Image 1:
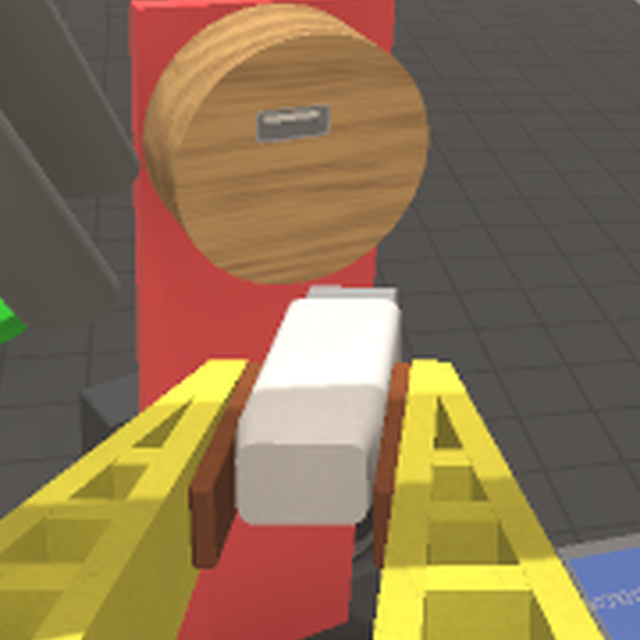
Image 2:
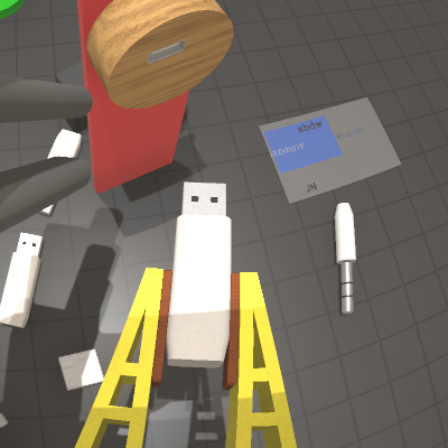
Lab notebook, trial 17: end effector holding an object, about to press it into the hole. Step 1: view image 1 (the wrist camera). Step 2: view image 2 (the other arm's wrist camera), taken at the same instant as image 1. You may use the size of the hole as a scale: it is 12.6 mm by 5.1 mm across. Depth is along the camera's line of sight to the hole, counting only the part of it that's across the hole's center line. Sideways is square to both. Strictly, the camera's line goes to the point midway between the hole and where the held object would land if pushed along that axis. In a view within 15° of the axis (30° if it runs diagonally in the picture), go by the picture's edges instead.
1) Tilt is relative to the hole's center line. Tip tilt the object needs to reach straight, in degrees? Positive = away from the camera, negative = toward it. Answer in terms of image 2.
-23.8°

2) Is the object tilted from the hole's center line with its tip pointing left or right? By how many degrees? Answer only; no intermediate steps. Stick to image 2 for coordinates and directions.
Right, 24.9 degrees

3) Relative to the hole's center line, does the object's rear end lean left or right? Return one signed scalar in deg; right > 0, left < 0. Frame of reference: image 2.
-24.9

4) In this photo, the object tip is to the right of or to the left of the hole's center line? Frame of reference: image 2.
Left

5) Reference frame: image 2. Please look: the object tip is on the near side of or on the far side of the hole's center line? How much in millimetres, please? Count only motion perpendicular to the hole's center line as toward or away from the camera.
Far side, 6 mm

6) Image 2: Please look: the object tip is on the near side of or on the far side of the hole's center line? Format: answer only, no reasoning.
Far side
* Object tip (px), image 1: [353, 301]
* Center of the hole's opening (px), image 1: [293, 123]
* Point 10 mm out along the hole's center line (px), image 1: [318, 146]
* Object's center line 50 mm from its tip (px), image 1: [303, 479]
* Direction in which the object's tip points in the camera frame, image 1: [-0.03, -0.23, 0.97]
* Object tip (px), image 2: [204, 186]
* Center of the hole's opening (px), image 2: [166, 51]
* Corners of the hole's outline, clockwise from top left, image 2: [148, 53], [184, 40], [183, 50], [148, 63]
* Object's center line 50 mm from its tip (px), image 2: [195, 359]
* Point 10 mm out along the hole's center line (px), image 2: [182, 75]
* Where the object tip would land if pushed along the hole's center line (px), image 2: [141, 79]
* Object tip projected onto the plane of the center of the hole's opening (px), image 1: [244, 183]
